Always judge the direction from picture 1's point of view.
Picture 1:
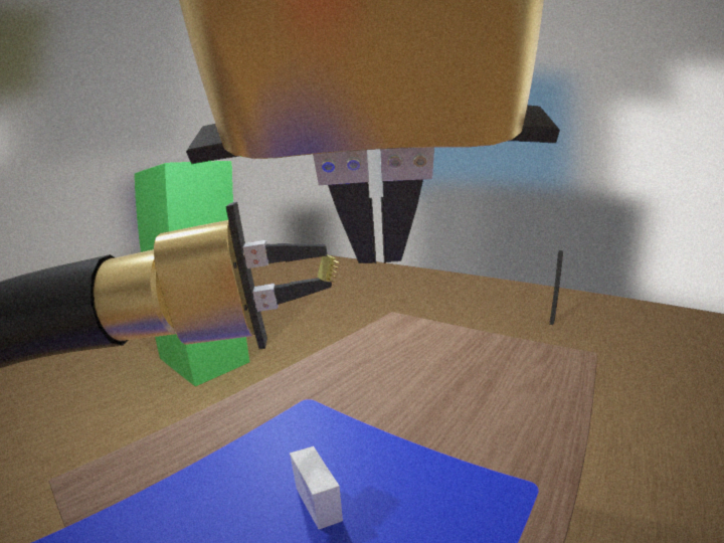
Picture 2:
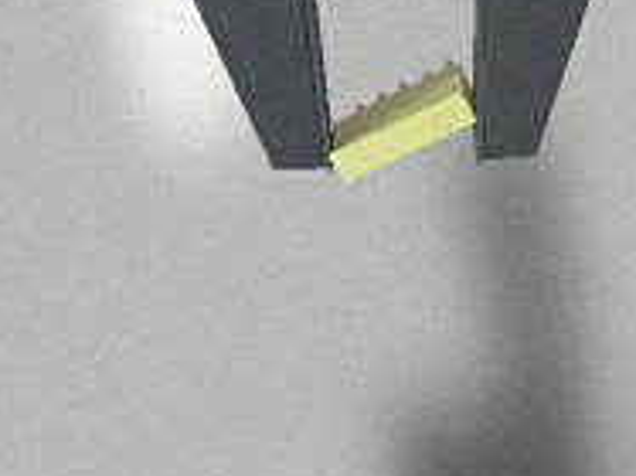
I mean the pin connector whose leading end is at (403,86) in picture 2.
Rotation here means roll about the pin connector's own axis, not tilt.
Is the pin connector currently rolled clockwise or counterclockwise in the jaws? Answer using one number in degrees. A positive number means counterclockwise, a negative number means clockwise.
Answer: -24
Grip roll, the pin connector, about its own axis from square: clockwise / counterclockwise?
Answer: clockwise
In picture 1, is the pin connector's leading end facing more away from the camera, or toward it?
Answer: toward
